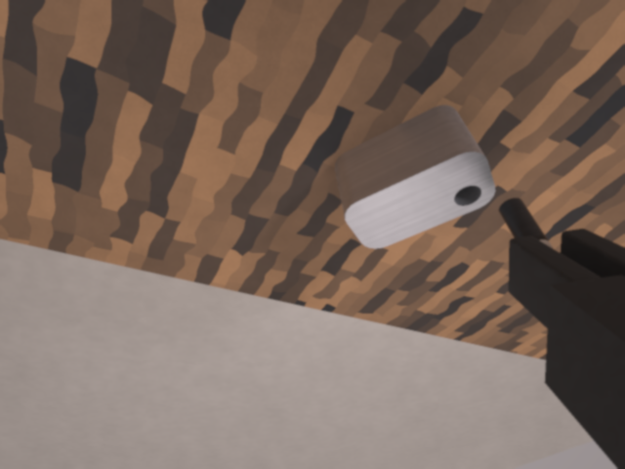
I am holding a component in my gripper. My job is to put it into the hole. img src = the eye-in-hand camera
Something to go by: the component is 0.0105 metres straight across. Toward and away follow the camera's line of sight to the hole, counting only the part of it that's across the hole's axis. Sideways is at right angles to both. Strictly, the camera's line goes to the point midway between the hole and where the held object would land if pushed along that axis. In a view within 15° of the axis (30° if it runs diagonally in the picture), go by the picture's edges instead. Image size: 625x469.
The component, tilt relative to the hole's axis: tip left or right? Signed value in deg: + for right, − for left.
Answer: 0
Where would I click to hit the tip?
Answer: (510, 205)
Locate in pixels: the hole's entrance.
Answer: (467, 195)
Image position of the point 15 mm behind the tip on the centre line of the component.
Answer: (525, 230)
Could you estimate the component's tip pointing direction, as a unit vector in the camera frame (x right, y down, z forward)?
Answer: [-0.09, -0.73, 0.68]
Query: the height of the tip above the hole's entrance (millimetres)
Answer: 10.1 mm
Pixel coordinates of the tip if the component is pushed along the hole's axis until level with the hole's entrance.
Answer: (501, 191)
